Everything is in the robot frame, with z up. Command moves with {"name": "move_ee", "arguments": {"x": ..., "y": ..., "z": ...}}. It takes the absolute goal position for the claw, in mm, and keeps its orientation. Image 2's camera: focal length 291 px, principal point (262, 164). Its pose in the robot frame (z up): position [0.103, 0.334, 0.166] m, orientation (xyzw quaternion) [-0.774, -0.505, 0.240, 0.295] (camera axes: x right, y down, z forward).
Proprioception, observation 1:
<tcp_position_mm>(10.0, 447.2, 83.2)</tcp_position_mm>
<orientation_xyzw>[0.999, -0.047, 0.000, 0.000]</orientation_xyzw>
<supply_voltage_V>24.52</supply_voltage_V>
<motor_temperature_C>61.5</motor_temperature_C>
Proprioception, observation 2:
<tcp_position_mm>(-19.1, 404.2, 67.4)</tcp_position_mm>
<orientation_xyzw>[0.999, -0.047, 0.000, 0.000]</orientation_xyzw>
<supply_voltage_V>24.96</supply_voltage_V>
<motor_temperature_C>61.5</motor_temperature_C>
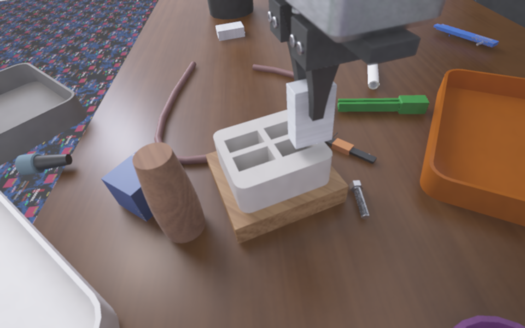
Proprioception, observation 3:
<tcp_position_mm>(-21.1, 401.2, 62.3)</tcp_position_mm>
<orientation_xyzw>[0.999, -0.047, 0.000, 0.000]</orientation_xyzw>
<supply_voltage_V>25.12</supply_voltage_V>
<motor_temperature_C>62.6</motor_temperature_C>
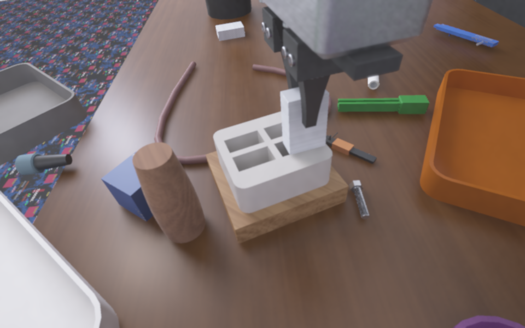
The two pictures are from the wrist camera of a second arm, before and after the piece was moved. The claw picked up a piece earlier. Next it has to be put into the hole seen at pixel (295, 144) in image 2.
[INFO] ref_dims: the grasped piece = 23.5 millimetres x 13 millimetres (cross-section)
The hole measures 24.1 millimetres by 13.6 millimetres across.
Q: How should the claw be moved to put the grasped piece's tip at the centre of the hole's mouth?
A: {"name": "move_ee", "arguments": {"x": -23.8, "y": 396.5, "z": 61.8}}
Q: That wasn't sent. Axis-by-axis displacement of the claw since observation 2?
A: (-2.0, -3.0, -5.1)
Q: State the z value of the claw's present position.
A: 62.3 mm
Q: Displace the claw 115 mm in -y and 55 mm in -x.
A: {"name": "move_ee", "arguments": {"x": -76.1, "y": 286.2, "z": 62.3}}
